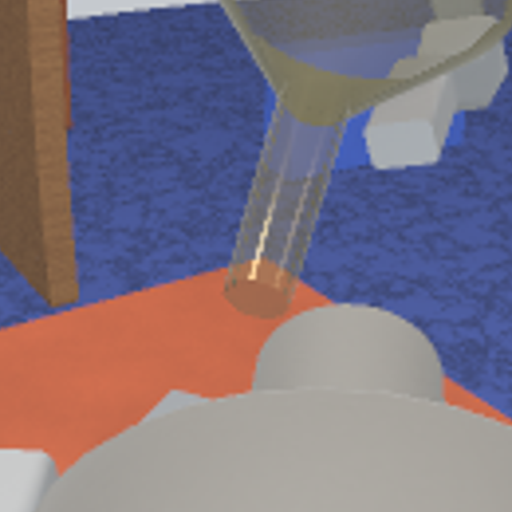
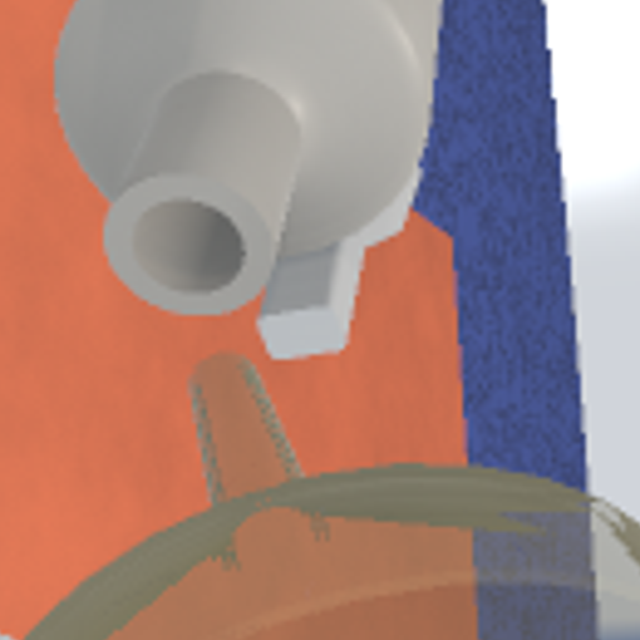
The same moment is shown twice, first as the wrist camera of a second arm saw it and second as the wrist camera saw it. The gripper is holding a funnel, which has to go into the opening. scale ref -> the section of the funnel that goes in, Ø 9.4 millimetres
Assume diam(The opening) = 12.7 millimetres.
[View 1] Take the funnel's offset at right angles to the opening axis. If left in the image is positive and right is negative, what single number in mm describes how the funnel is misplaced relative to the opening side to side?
+11 mm

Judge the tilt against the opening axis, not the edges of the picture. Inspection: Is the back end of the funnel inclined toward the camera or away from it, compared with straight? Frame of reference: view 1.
The back end is inclined 23° toward the camera.

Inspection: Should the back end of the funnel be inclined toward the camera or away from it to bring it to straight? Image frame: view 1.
The back end should be inclined 23° away from the camera.

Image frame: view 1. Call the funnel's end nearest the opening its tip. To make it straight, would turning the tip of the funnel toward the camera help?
Yes

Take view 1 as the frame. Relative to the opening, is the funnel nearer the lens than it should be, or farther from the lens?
Nearer

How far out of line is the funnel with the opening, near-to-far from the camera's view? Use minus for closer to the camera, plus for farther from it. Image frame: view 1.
-1 mm

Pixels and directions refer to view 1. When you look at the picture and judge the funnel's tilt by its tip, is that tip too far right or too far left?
The tip is too far left.
